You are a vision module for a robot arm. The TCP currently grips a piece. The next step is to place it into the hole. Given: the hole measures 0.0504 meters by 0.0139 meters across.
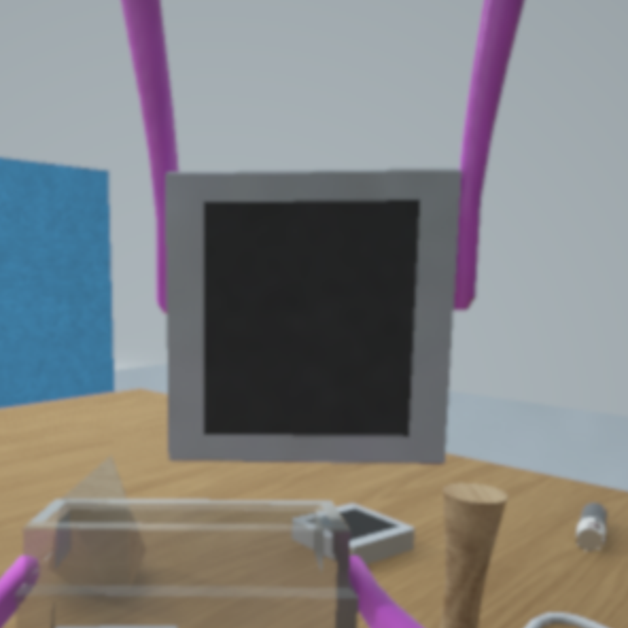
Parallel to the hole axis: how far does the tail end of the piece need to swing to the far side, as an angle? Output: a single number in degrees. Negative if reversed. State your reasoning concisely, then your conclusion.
If it were straight, the piece would be seen about 81° from end-on
It's seen about 80° from end-on
Its tail end leans 81 - 80 = 1° to the near side, so its leading end points to the far side
Final answer: +1

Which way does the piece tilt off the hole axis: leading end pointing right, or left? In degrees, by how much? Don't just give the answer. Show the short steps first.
Leading end at [302, 456]
50 mm back along its center line: [308, 178]
If it were straight, that would be at [308, 179]
The difference has a component of 0.3 px right
At about 5.67 px/mm, that's 0.3 / 5.67 = 0.1 mm
Its tail end leans asin(0.1 / 50) = 0° that way
Final answer: 0°

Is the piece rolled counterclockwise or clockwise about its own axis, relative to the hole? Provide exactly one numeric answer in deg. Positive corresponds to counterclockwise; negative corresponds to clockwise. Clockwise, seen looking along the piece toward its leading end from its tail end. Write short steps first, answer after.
Across its leading end, its midline runs from [174, 455] to [433, 458]
Matched to the hole, that would run from [174, 456] to [432, 457]
So it's rolled about 2° clockwise
Final answer: -2

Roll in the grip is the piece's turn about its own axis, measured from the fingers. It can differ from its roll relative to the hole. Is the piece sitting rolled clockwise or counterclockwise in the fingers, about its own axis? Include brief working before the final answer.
Across its leading end, its midline runs from [174, 455] to [433, 458]
Square in the fingers, that would run from [180, 450] to [437, 463]
So it's rolled about 12° counterclockwise
Final answer: Counterclockwise

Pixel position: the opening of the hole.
[189, 512]

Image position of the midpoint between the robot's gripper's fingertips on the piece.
[307, 311]

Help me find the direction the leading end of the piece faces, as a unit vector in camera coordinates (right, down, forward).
[0.00, 0.99, 0.16]

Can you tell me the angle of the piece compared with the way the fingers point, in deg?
0

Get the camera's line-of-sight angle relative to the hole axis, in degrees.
76

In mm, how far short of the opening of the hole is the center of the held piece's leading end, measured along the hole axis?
11.4 mm

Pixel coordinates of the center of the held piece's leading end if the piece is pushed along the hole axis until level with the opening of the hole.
[301, 515]
